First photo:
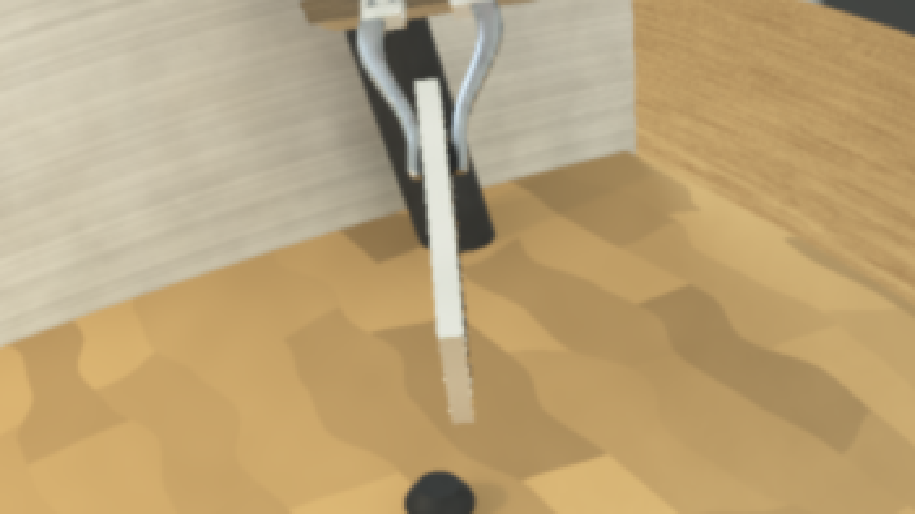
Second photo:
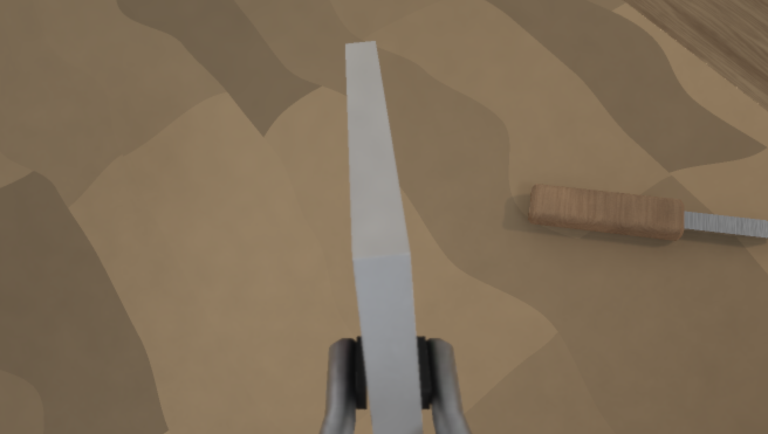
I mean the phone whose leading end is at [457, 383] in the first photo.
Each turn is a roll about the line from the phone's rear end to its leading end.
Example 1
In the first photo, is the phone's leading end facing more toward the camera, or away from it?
Toward

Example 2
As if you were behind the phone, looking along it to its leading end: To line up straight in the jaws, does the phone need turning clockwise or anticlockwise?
Clockwise
